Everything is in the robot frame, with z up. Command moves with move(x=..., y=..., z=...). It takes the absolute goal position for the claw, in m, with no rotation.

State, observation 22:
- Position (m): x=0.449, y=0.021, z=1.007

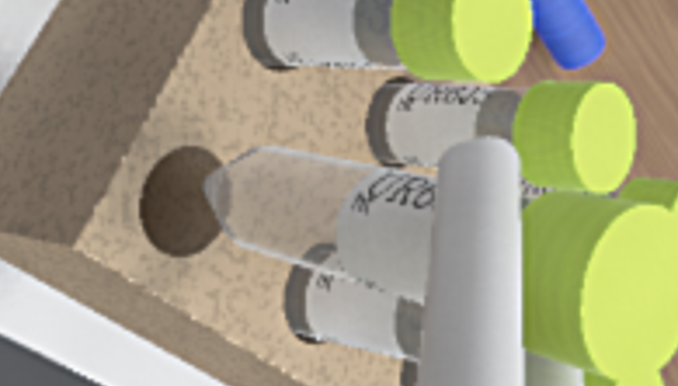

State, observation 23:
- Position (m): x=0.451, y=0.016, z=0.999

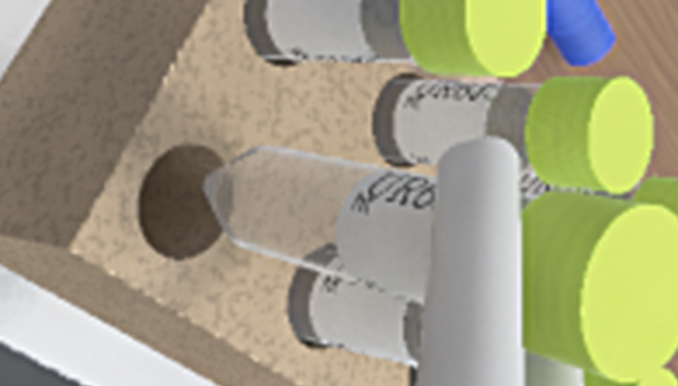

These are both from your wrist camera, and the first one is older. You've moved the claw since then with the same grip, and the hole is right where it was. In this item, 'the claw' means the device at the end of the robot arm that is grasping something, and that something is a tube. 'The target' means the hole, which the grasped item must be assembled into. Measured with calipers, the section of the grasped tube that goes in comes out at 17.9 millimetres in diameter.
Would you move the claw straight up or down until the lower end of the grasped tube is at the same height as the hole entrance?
move(x=0.451, y=0.016, z=0.996)
